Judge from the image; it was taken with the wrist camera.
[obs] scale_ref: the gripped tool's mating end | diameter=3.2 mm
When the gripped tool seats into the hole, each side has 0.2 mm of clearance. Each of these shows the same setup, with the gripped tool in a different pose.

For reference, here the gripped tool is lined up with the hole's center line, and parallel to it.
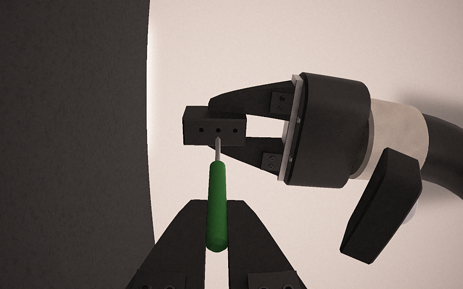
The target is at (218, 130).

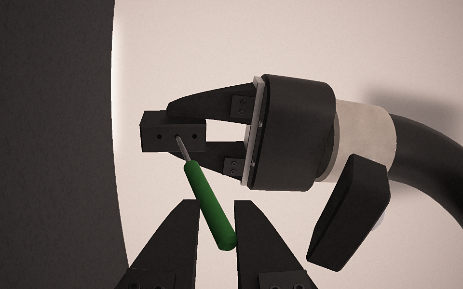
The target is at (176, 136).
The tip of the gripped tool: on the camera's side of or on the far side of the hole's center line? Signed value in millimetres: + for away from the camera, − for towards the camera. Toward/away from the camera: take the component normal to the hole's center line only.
-2.9
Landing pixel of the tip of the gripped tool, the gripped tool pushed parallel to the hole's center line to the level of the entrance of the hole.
(177, 133)
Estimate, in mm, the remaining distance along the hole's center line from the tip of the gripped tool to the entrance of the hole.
4.3 mm

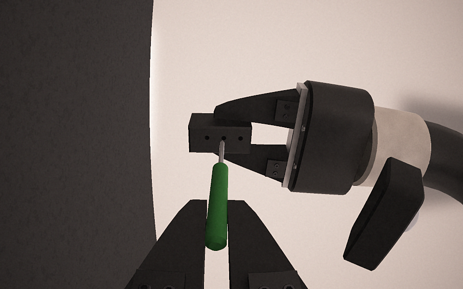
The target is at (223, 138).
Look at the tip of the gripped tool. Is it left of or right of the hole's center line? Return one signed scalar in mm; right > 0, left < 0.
-1.0
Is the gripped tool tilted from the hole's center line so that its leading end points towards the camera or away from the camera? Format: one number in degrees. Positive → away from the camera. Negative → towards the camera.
1.8
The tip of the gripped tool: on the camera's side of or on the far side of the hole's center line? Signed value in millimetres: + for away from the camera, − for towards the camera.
-3.0
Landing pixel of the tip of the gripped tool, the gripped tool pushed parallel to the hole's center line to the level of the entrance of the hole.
(222, 134)
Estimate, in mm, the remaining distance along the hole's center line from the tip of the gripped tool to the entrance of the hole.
9.7 mm

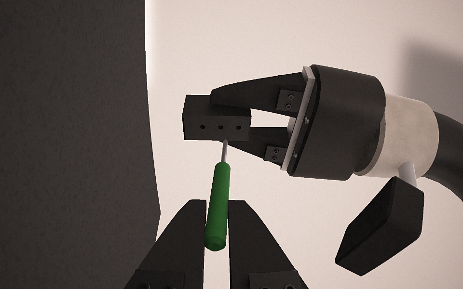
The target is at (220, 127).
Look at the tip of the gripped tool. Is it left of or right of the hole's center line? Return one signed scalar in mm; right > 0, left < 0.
3.6
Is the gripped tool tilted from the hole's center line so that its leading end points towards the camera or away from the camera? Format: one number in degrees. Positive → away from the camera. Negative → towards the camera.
15.9
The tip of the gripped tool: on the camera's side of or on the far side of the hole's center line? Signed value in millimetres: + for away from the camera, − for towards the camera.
8.8
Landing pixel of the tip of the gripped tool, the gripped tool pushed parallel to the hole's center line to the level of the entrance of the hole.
(225, 136)
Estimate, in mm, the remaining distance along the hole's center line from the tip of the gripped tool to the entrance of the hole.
2.9 mm

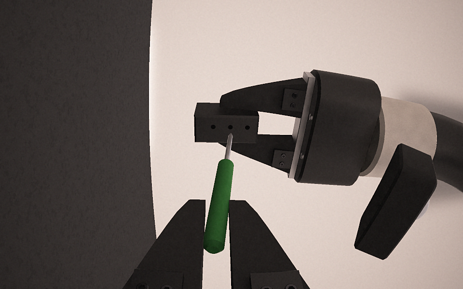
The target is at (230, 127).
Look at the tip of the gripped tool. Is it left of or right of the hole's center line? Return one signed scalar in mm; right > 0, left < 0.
0.1
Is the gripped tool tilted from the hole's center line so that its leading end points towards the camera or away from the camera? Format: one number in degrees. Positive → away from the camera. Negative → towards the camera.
-1.9
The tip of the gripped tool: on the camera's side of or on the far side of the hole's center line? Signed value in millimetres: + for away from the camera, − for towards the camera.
-0.1
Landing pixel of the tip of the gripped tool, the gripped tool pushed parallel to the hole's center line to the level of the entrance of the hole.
(230, 127)
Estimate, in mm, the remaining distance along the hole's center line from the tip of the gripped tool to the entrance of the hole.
10.3 mm
